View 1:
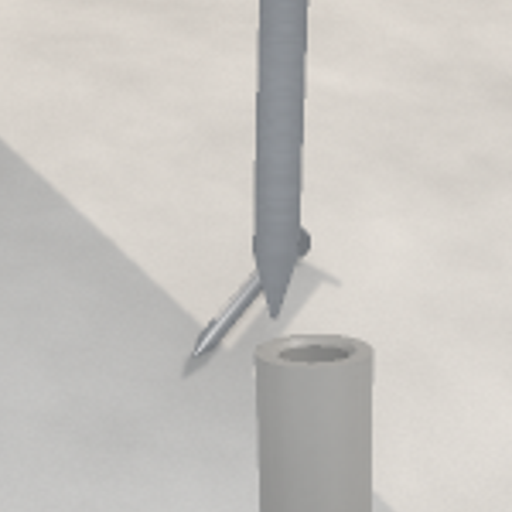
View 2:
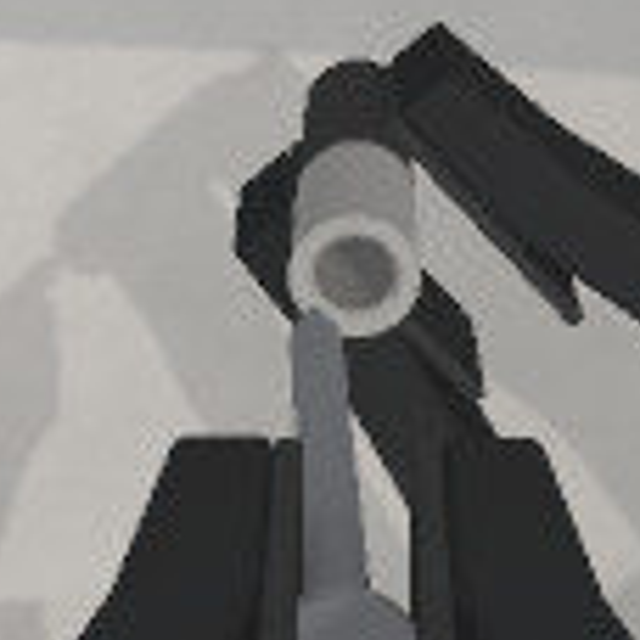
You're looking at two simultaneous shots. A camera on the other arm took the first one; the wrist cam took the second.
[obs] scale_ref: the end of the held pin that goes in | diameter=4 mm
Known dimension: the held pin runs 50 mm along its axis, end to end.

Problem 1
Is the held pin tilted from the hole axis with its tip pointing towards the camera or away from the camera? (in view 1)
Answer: away
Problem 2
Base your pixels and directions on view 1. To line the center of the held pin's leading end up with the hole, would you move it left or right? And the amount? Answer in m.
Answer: right, 0.003 m
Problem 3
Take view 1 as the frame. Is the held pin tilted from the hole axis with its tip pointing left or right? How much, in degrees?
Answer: left, 3 deg
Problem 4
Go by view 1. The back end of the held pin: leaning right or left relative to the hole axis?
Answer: right
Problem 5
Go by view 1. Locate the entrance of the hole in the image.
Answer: [313, 349]
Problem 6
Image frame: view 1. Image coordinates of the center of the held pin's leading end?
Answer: [274, 318]
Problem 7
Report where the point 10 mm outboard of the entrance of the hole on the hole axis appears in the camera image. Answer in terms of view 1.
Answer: [312, 239]
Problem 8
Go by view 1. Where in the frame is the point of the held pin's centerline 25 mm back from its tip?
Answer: [282, 36]
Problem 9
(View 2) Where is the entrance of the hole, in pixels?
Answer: [354, 277]
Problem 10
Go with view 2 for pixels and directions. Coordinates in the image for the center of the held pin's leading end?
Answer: [313, 308]
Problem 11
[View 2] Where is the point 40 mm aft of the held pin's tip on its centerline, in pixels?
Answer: [335, 571]
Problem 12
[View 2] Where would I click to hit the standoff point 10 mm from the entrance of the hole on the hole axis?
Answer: [354, 329]
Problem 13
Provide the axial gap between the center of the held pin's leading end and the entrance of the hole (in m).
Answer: 0.003 m
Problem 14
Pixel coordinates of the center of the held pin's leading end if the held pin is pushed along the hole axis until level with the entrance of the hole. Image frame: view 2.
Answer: [313, 294]
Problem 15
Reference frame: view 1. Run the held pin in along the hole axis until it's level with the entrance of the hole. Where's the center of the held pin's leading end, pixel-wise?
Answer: [274, 347]
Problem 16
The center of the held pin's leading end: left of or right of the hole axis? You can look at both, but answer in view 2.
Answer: left
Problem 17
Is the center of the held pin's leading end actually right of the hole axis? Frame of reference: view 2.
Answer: no
